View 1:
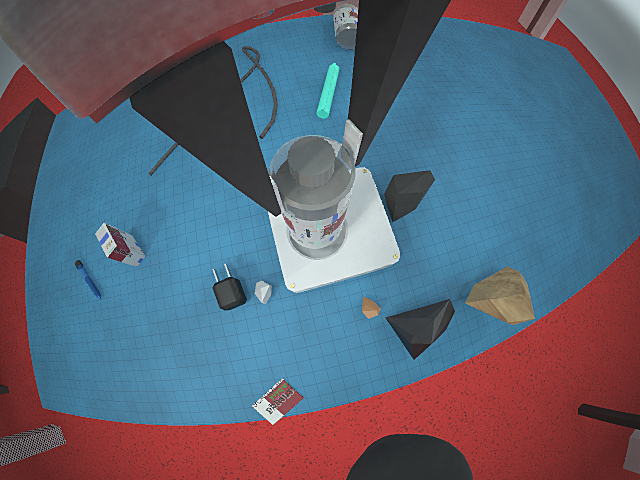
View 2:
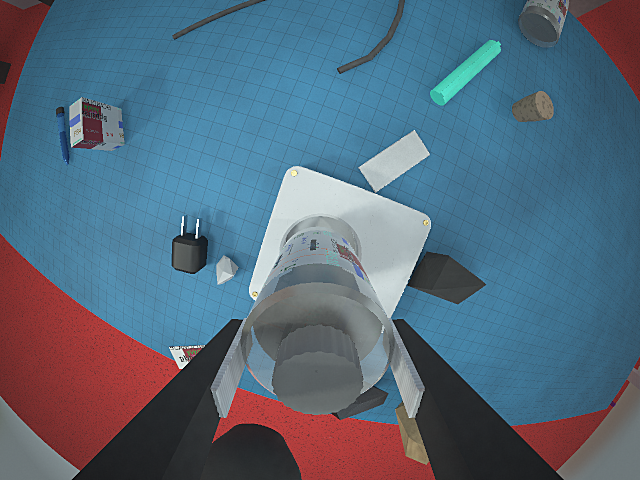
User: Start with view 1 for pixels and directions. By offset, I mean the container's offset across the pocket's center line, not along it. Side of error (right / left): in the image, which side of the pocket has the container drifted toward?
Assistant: Left

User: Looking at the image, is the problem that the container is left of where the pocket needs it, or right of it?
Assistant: It's left of it.
